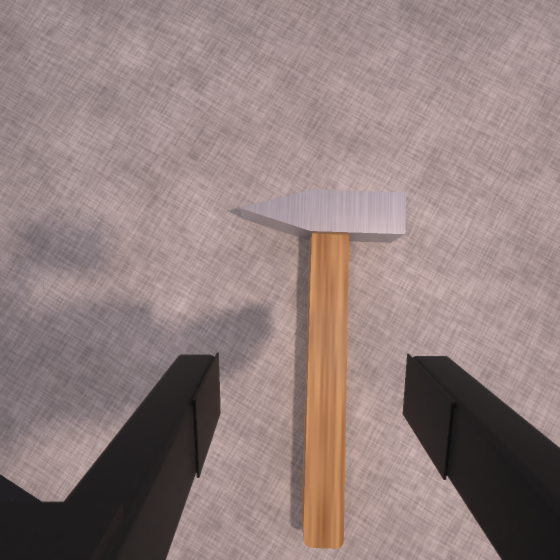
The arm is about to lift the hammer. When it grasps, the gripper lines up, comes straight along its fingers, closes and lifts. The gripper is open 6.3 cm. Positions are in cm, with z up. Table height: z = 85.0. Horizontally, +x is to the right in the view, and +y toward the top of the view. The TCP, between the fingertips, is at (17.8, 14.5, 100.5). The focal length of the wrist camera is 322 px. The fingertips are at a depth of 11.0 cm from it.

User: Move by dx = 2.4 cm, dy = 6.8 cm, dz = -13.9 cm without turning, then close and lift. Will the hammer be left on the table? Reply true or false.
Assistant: false

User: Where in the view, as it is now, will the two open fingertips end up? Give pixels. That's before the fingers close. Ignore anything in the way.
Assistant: (286, 254) and (366, 254)

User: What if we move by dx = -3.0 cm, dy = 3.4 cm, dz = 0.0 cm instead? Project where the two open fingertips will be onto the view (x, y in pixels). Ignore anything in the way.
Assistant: (137, 283) and (316, 284)

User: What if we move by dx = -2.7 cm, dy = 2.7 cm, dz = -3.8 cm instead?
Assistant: (178, 305) and (313, 305)
